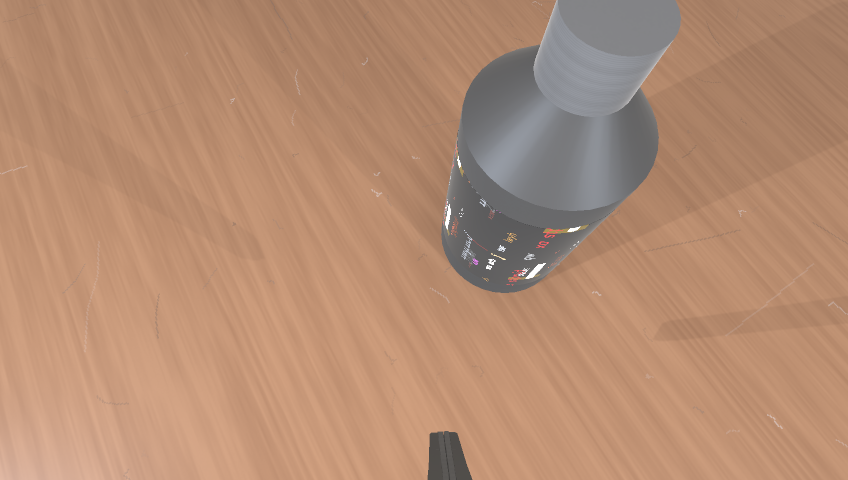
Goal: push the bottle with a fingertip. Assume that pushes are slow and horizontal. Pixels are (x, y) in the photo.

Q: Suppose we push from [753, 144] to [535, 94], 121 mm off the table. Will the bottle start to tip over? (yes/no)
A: yes
